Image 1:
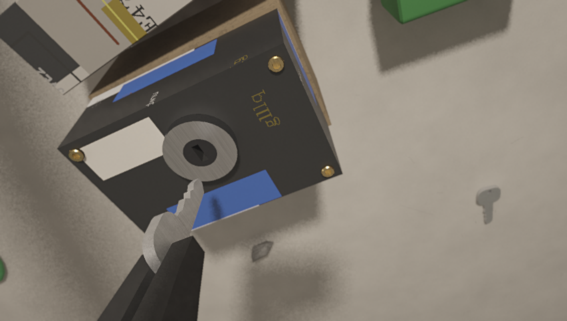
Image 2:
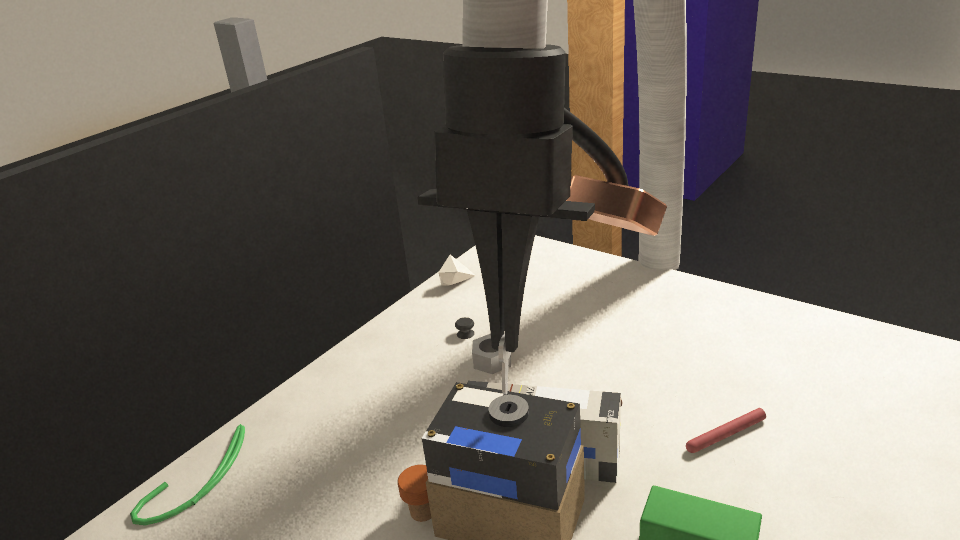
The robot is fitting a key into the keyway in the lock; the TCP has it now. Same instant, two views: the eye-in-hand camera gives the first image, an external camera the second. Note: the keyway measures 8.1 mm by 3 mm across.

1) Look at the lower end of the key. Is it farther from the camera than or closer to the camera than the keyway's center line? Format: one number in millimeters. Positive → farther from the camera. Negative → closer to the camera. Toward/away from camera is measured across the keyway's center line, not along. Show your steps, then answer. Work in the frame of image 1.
Image 1: leading end at [197, 181], keyway at [200, 153]
Image 2: leading end at [505, 393], keyway at [508, 407]
Let g be the gap along the axis, d the offset away from image 1's camera, and s the offset to the right in image 1
s ≈ 1.0 mm
In image 1 it looks 10.5 mm out along the axis: 0.6 g + 0.8 d = 10.5
In image 2 it looks 10.2 mm out along the axis: 0.76 g - 0.31 d - 0.57 s = 10.2
Solving: g = 15.0 mm, d = 1.9 mm
So: +1.9

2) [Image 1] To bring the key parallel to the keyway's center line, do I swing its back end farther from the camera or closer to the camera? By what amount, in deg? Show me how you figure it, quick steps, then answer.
If it were straight, the key would be seen about 41° from end-on
It's seen about 33° from end-on
Its back end leans 41 - 33 = 8° closer to the camera, so its leading end points farther from the camera
So: Farther, 8°

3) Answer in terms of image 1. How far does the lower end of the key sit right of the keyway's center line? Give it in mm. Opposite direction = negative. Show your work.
Leading end at [197, 181], keyway at [200, 153]
Gap along the axis ≈ 14.9 mm
Pushed straight in, it lands at [201, 157]
Its miss has a component of 2.5 px right
Scale that way ≈ 2.55 px/mm
Offset = 2.5 / 2.55 = 1.0 mm
So: +1.0

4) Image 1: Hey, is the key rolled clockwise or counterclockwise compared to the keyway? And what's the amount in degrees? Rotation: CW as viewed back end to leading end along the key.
0°
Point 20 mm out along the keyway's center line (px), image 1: [193, 186]
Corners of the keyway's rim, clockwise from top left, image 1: [191, 147], [197, 144], [208, 159], [202, 161]
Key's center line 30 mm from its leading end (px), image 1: [177, 233]
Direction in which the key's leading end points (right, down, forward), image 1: [0.00, -0.48, 0.88]
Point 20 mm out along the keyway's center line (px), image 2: [506, 386]
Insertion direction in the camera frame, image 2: [0.08, 0.86, 0.50]
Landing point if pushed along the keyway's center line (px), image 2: [506, 409]

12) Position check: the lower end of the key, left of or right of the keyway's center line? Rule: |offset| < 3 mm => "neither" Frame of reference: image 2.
neither
